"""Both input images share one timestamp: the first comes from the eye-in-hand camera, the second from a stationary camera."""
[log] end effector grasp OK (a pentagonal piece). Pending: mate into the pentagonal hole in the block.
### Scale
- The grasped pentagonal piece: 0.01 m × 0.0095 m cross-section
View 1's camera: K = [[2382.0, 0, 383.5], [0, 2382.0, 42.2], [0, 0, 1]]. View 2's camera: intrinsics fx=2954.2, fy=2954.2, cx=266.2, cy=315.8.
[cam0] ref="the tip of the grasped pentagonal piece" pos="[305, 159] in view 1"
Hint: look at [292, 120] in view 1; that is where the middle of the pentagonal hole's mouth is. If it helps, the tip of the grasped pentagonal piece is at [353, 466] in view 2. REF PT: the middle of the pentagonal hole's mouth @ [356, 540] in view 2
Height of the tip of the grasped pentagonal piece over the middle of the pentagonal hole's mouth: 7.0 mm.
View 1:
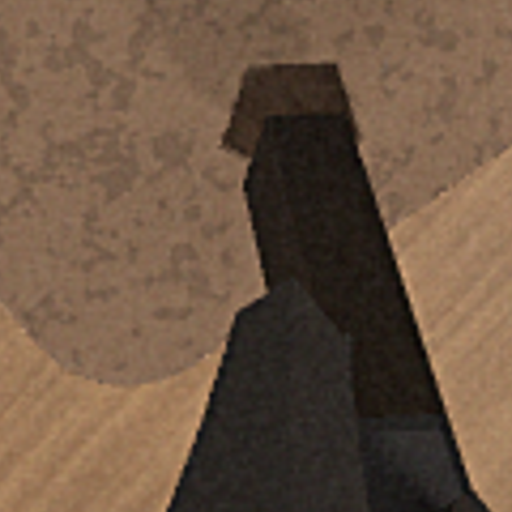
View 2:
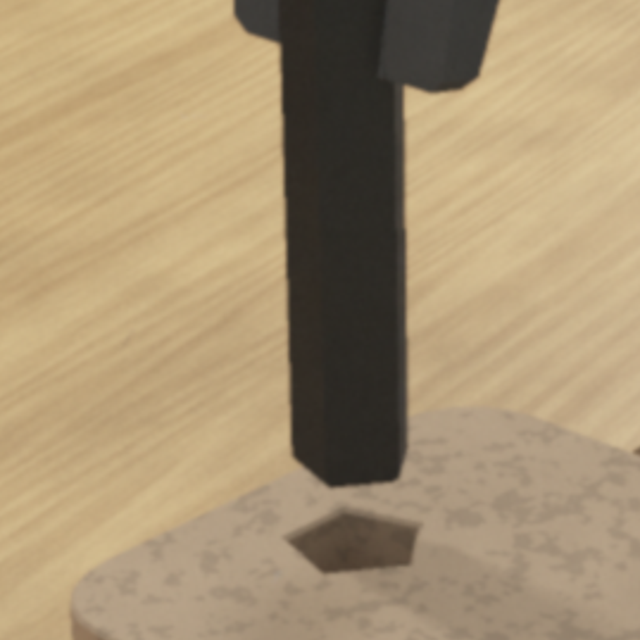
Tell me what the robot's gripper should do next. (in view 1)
It's lined up and straight, so slide it straight in.
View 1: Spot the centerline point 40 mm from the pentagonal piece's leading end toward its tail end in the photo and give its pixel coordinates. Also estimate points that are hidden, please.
[384, 440]
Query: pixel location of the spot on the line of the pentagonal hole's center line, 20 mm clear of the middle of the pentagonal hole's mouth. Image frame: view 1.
[325, 238]
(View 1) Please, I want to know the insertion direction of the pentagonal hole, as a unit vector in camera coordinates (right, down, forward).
[-0.16, -0.40, 0.90]
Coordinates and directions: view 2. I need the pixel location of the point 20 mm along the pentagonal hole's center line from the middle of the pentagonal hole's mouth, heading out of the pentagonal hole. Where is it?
[352, 323]
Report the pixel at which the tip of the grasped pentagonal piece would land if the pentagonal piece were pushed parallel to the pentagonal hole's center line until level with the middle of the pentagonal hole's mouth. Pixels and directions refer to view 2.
[355, 540]
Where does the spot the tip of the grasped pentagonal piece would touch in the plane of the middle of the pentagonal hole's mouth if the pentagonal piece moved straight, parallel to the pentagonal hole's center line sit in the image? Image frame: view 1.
[293, 120]
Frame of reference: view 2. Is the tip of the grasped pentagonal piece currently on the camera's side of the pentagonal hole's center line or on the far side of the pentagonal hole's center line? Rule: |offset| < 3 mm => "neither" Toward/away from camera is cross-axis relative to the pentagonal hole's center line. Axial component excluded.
neither
